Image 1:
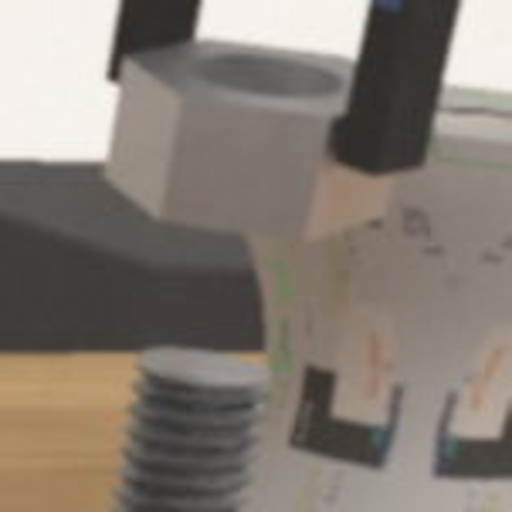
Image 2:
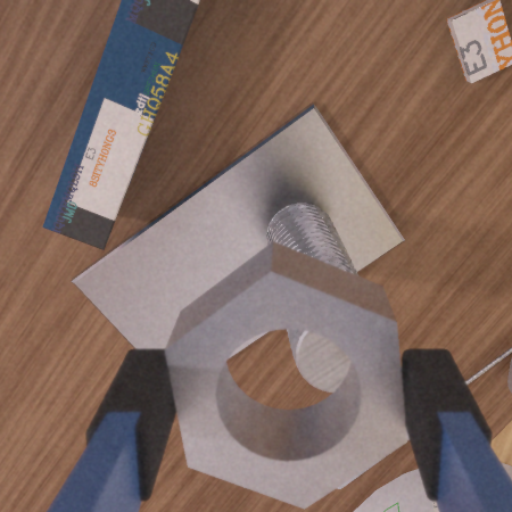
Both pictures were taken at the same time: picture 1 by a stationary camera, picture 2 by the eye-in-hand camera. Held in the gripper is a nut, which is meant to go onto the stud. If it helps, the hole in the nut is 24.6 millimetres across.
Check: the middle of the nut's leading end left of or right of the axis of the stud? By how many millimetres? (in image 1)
Right, 0.9 mm

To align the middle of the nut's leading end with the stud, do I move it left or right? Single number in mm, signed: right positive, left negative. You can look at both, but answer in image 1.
-0.9

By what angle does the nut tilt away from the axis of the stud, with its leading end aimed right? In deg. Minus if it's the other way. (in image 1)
-1

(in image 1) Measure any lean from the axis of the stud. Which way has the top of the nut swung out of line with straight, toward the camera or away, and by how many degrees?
Toward the camera, 9°

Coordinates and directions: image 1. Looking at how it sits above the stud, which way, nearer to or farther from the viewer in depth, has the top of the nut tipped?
Toward the viewer

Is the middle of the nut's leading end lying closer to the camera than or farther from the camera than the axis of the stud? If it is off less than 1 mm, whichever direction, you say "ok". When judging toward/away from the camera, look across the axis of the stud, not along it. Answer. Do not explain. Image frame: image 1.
Closer

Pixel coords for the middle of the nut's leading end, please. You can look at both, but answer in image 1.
(241, 197)

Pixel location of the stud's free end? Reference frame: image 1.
(204, 363)

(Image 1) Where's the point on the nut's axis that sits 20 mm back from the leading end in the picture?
(265, 78)

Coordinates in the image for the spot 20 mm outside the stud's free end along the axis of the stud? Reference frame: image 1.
(225, 251)

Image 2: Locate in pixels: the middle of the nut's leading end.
(288, 352)

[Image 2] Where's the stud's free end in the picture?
(342, 354)

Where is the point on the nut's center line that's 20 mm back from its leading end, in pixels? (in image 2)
(288, 396)

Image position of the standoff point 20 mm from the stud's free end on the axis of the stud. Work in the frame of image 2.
(357, 397)

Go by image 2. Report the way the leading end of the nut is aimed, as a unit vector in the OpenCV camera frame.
[0.00, -0.35, 0.94]

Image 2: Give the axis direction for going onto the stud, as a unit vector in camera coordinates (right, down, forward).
[-0.11, -0.45, 0.88]

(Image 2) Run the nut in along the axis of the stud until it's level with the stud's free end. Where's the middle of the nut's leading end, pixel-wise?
(273, 284)

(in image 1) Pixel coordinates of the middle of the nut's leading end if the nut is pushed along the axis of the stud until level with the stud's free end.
(204, 393)

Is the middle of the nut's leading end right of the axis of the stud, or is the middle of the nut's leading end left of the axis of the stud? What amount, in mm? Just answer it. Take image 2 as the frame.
Left, 11.0 mm

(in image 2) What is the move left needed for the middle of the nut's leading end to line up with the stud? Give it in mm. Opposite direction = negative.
-11.0
